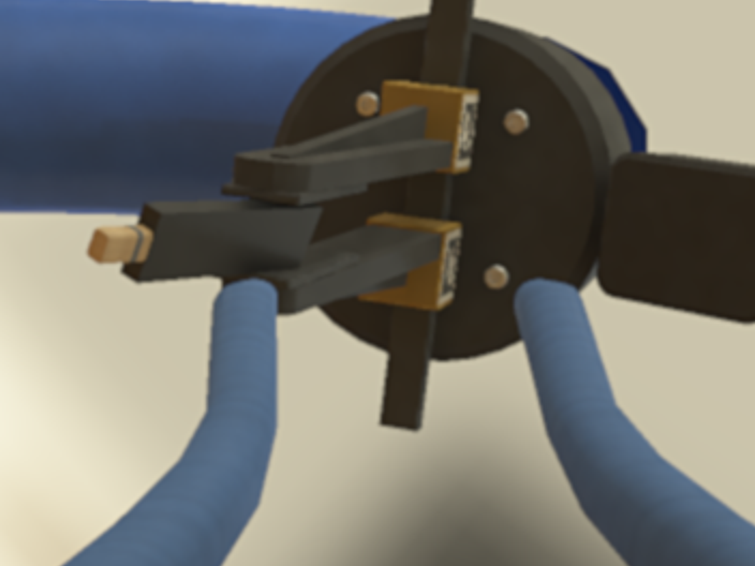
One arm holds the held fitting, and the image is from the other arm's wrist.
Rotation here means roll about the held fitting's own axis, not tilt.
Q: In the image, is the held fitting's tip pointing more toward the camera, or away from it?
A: Toward
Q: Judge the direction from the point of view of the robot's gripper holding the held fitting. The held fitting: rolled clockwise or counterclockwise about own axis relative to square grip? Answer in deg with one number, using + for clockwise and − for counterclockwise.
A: -17.1
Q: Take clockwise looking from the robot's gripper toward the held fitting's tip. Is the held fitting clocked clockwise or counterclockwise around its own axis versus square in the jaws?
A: Counterclockwise
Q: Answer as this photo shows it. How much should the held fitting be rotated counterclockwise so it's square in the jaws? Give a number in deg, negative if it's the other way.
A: 17.1
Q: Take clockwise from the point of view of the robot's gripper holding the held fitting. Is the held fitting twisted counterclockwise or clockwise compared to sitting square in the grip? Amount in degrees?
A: 17.1° counterclockwise
